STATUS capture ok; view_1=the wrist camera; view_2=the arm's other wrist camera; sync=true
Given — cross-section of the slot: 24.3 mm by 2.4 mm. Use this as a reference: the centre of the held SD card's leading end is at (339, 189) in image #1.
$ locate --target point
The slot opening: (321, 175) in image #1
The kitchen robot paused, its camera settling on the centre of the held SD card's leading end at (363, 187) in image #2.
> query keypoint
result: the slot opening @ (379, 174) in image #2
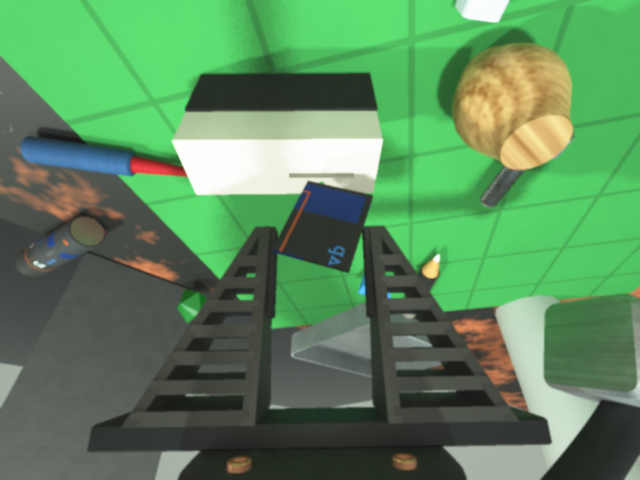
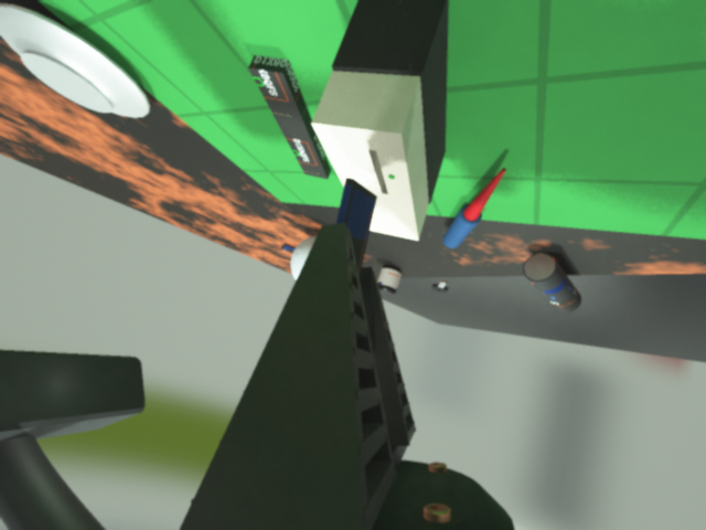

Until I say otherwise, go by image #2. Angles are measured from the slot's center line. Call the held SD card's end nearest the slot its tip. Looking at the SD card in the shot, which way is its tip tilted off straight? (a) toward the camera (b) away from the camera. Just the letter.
a

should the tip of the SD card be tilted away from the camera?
yes
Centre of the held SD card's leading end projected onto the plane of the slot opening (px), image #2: (372, 161)
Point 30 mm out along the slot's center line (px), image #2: (349, 264)
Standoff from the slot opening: 0.86 cm
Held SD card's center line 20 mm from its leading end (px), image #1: (322, 231)

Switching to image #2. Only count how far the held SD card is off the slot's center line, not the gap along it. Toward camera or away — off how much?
5.7 mm toward the camera.

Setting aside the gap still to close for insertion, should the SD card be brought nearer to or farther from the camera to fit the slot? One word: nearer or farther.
farther
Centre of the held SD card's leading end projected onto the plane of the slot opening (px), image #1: (338, 173)
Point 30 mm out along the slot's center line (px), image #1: (322, 239)

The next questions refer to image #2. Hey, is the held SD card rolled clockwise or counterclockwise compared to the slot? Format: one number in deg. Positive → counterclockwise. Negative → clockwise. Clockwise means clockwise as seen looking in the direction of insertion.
0
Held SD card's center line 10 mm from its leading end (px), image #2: (356, 222)
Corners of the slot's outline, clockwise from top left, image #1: (288, 173), (354, 172), (353, 177), (289, 178)
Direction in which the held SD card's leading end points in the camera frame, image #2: [0.22, -0.97, -0.08]

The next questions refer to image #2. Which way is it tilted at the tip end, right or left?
left

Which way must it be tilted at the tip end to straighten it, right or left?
right

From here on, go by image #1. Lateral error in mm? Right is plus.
6.5 mm
